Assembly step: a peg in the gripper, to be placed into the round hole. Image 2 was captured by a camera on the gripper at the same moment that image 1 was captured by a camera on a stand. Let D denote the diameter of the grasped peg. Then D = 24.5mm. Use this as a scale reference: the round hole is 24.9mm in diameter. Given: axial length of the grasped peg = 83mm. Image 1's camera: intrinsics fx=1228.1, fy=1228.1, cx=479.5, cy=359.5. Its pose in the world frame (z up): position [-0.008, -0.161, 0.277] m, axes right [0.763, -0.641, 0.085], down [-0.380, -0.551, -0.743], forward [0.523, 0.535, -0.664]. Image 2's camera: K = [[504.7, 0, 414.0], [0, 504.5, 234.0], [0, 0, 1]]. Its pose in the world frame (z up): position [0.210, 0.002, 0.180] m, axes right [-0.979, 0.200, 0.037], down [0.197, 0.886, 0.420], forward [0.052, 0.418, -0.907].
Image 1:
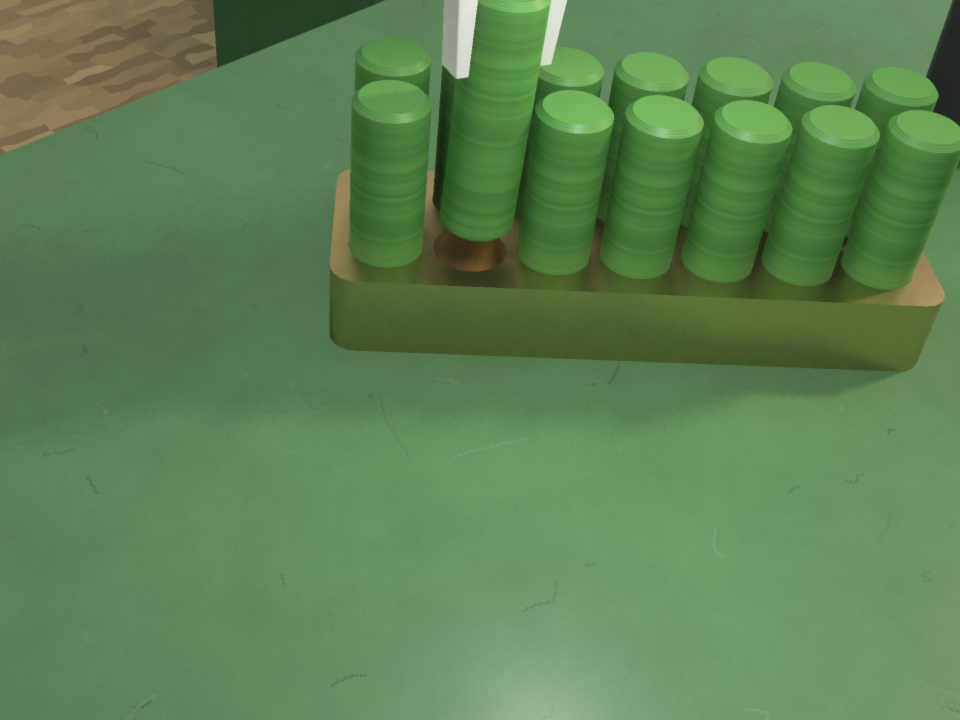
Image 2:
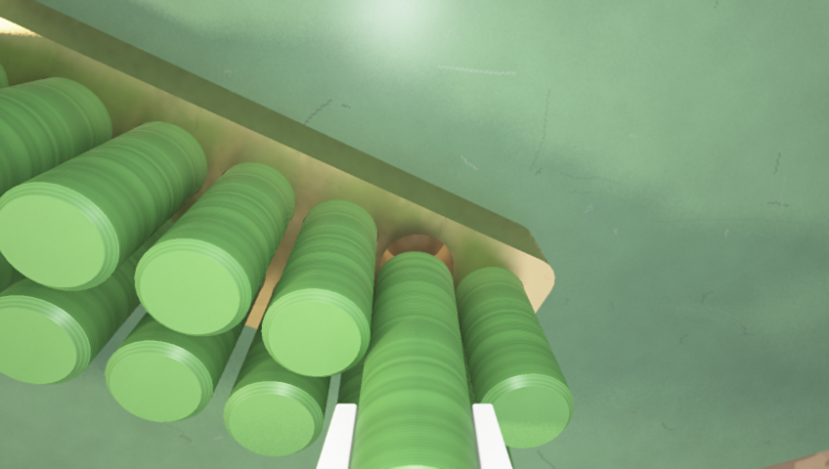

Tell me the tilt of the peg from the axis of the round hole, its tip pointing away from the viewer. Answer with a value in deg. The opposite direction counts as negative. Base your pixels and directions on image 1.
-1

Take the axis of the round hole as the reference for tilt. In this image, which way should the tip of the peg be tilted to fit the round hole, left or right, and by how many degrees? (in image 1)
Right, 2 degrees

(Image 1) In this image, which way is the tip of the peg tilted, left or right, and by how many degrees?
Left, 2 degrees

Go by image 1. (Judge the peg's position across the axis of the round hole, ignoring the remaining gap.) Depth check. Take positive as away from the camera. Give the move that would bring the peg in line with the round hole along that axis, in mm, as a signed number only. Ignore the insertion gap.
-0.7

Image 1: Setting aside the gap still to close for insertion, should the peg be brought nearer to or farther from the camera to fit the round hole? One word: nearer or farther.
nearer
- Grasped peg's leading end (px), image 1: [475, 223]
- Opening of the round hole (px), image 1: [469, 248]
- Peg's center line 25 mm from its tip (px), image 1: [485, 159]
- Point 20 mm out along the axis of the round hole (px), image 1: [474, 199]
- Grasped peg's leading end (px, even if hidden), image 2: [414, 283]
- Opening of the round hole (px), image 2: [417, 267]
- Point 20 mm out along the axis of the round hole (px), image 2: [419, 299]
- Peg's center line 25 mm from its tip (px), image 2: [414, 328]
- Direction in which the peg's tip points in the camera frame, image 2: [0.00, -0.41, 0.91]
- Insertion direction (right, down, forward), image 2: [-0.04, -0.42, 0.91]
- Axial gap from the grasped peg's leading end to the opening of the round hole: 10.2 mm
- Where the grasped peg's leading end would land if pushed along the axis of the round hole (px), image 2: [413, 267]
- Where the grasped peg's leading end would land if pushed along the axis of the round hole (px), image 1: [473, 247]

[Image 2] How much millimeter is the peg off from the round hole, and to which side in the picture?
1.3 mm to the left

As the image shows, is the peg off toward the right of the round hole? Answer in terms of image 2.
No
